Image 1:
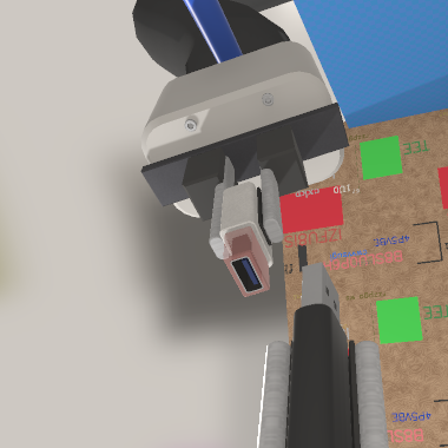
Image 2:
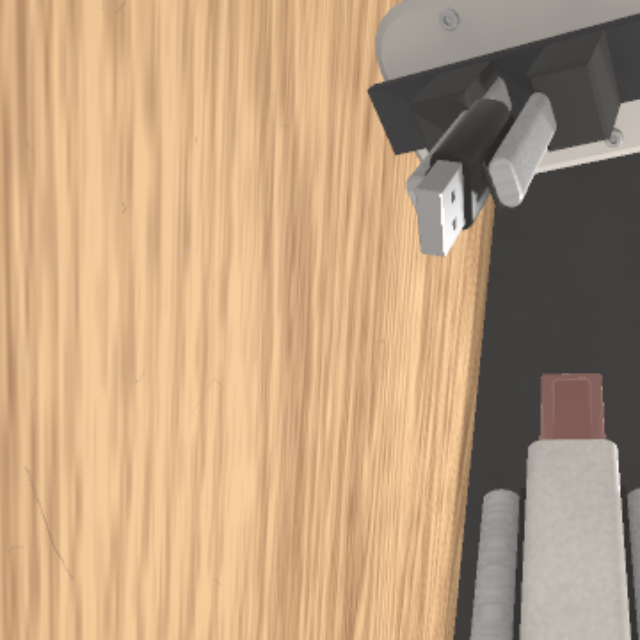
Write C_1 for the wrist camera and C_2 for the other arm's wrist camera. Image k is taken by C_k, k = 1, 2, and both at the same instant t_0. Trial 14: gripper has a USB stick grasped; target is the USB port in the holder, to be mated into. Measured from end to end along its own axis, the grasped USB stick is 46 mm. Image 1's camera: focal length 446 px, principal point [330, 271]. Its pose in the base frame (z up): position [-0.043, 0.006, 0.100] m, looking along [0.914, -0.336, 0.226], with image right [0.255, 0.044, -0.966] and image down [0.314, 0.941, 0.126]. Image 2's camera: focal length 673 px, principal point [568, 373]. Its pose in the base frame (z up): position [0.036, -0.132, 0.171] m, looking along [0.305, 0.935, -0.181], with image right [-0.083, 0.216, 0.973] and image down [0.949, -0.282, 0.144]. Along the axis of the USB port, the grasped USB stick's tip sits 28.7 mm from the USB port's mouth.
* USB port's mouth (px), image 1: [247, 275]
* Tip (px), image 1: [321, 281]
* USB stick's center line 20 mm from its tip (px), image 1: [321, 359]
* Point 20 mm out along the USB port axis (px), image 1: [247, 323]
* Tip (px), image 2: [430, 224]
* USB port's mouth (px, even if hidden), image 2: [572, 408]
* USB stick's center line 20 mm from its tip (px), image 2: [464, 174]
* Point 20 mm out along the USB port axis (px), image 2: [570, 319]
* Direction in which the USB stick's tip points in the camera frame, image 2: [-0.16, 0.64, -0.75]
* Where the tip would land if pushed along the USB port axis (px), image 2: [402, 345]
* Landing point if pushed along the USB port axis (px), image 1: [307, 214]

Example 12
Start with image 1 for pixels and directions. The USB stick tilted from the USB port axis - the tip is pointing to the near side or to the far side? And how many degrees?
9° to the near side

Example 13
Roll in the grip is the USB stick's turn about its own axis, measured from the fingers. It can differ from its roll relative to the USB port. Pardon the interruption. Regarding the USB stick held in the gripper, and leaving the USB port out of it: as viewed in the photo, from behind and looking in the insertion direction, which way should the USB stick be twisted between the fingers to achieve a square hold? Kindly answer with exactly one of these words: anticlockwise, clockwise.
clockwise

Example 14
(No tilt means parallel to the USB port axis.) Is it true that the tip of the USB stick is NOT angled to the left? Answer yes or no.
yes

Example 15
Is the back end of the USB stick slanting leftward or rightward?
It slants leftward.

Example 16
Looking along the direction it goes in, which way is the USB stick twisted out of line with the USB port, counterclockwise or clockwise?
It's twisted 4° counterclockwise out of line.

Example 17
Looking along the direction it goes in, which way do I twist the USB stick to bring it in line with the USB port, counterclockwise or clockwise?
Twist it 4° clockwise.

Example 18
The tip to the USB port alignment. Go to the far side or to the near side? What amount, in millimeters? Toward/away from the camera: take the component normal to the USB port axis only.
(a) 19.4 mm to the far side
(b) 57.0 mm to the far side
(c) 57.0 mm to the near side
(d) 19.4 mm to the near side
a

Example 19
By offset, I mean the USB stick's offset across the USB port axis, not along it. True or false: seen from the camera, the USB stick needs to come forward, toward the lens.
False

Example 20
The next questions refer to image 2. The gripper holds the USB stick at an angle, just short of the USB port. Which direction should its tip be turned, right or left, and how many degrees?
Right, 10 degrees

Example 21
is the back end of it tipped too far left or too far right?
right

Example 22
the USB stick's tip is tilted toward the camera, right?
yes

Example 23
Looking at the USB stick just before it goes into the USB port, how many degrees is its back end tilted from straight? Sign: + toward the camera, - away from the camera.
-5°
